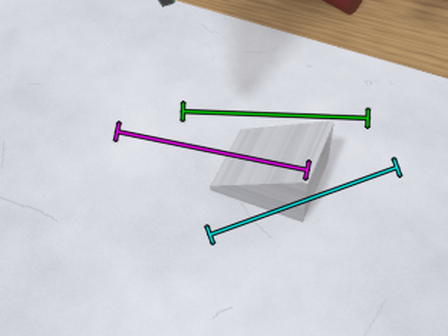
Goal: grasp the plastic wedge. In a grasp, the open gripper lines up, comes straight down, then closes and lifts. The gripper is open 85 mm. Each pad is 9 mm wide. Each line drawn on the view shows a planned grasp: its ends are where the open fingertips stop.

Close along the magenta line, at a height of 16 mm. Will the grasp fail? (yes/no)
yes
